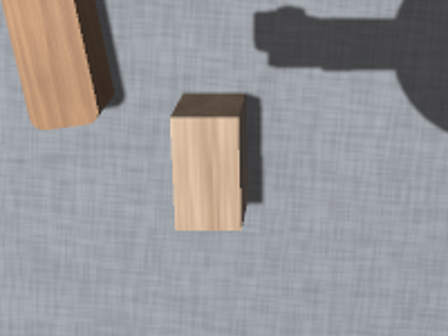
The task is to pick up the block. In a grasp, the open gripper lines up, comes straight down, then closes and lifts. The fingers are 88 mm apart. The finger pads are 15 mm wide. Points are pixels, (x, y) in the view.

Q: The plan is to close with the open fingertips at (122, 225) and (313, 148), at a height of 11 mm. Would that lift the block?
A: Yes.
